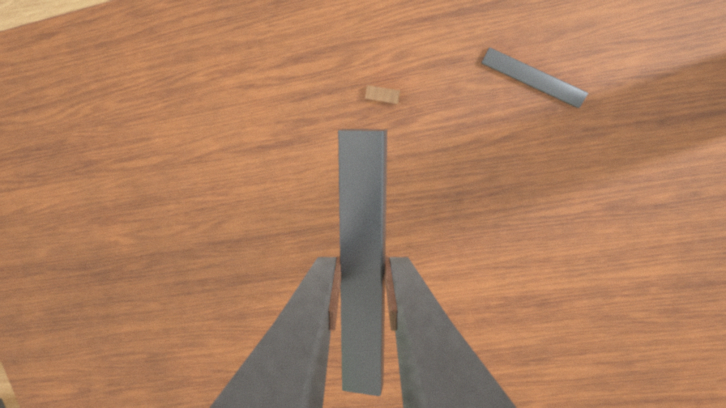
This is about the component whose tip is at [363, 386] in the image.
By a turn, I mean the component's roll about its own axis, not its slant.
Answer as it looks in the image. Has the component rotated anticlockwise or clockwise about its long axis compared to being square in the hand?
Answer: Clockwise

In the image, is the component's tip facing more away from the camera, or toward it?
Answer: Away

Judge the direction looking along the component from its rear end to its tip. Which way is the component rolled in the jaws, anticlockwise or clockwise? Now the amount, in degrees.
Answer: 12° clockwise
